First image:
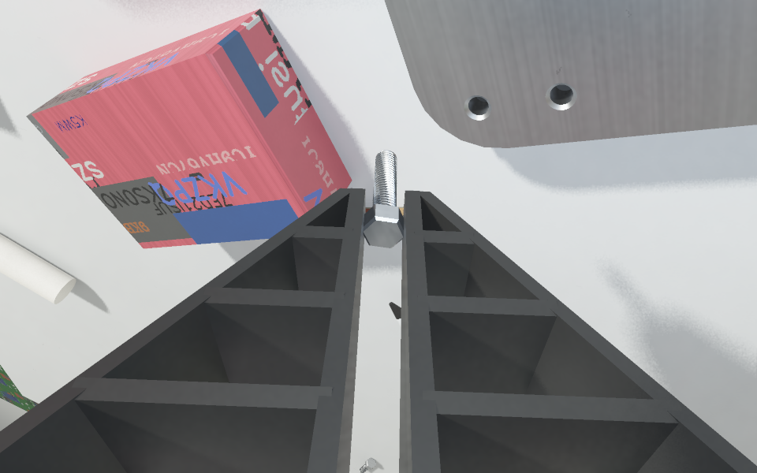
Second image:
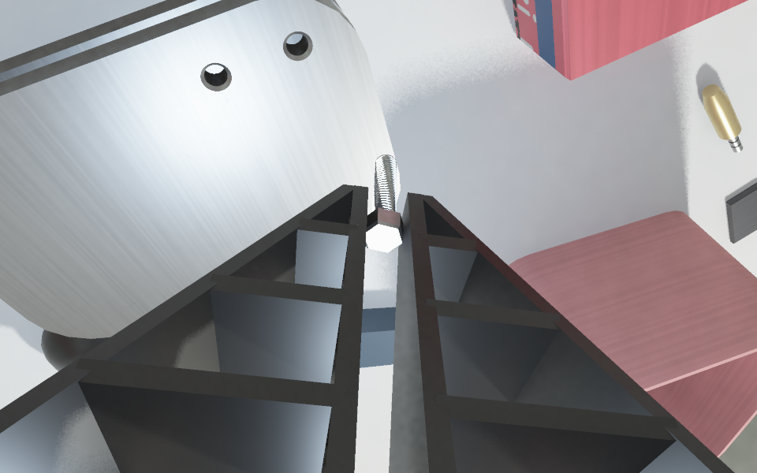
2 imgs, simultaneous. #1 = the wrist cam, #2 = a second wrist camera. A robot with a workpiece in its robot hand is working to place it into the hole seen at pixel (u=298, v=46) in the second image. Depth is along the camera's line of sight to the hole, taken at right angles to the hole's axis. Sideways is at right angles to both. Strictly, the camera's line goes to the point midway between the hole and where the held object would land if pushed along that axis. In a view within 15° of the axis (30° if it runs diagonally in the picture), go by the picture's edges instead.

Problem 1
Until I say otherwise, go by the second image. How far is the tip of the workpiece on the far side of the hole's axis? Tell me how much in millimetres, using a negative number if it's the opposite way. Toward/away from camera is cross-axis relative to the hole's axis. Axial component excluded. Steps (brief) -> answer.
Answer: The second image: tip at (386, 162), hole at (298, 46)
The first image: tip at (386, 158), hole at (477, 108)
Let g be the gap along the axis, d the offset away from the second image's camera, and s the offset to the right in the second image
s ≈ 5.0 mm
In the second image it looks 24.2 mm out along the axis: 0.42 g + 0.91 d - 0.04 s = 24.2
In the first image it looks 14.3 mm out along the axis: 0.55 g - 0.62 d + 0.56 s = 14.3
Solving: g = 33.6 mm, d = 11.3 mm
So: 11.3
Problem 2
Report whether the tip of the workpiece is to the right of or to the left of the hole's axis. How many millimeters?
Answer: Right, 5.0 mm
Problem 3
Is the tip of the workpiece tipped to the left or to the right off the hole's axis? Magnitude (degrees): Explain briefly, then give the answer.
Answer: Tip at (386, 162)
20 mm back along its center line: (383, 238)
If it were straight, that would be at (424, 233)
The difference has a component of 39.2 px to the left
At about 6.41 px/mm, that's 39.2 / 6.41 = 6.1 mm
Its back end leans asin(6.1 / 20) = 18° that way, so its tip points to the right
So: Right, 18°
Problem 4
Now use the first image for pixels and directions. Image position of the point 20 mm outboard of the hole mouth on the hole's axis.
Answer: (454, 158)
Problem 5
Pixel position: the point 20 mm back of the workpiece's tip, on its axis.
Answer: (383, 233)
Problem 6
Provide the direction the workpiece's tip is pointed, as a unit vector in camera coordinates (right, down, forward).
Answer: [0.03, -0.69, 0.72]
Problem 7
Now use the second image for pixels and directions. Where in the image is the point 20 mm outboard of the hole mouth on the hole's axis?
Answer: (318, 90)
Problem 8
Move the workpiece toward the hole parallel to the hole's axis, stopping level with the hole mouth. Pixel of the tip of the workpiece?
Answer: (340, 79)
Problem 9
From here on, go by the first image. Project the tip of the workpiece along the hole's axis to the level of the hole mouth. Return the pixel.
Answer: (439, 69)
